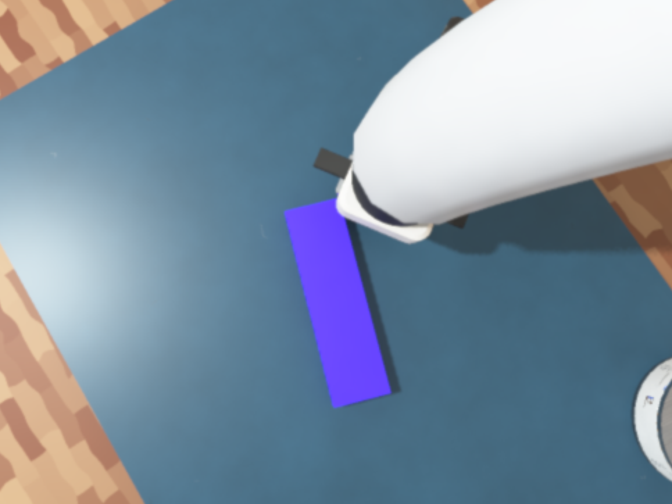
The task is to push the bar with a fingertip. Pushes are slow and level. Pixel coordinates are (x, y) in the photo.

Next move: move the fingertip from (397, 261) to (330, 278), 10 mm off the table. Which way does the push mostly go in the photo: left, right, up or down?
left

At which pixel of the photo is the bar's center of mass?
(335, 300)

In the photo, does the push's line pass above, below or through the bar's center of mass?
Above it

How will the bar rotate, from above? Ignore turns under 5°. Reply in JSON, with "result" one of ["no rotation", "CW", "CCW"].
{"result": "CCW"}
